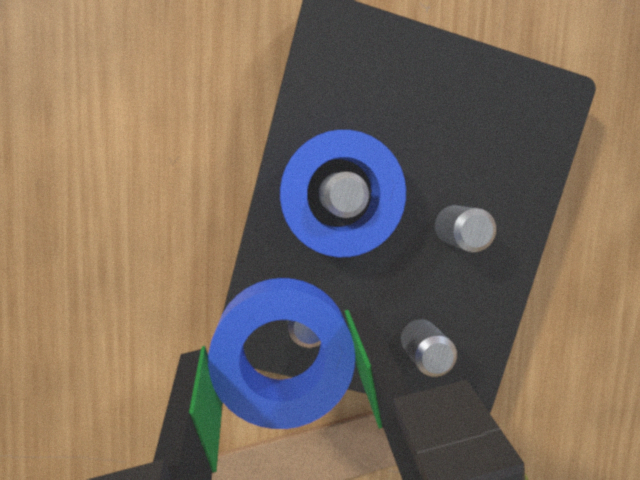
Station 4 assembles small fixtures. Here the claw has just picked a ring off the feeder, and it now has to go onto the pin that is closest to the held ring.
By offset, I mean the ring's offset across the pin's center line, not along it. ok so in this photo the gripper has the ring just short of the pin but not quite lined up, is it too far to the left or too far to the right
too far to the left
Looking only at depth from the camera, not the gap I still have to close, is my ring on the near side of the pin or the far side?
It's on the far side.
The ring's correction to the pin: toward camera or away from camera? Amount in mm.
Toward camera, 3 mm.
